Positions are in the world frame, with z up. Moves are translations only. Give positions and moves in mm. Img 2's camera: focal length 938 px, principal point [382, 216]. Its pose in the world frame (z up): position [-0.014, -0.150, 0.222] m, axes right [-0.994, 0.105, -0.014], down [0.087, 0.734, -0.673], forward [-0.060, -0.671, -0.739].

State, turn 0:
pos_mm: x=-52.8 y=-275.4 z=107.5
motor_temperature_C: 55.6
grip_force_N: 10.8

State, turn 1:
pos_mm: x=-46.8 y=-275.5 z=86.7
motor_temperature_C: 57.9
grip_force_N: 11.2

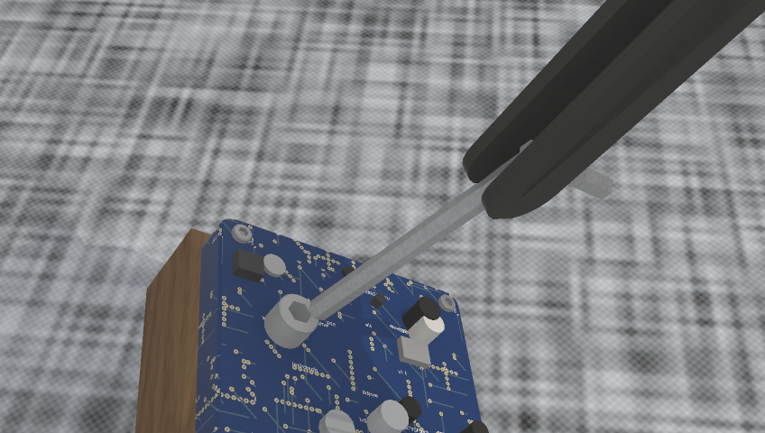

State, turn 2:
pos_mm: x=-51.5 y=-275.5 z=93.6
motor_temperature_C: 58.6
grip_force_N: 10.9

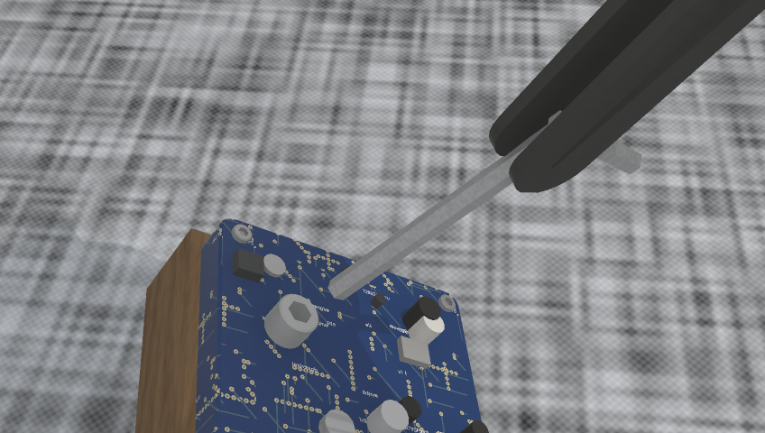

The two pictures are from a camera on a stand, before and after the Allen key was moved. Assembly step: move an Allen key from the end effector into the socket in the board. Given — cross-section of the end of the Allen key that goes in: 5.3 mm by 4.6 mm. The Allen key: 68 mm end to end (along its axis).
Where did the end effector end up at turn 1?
x=-46.8 y=-275.5 z=86.7
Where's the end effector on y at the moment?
-275.5
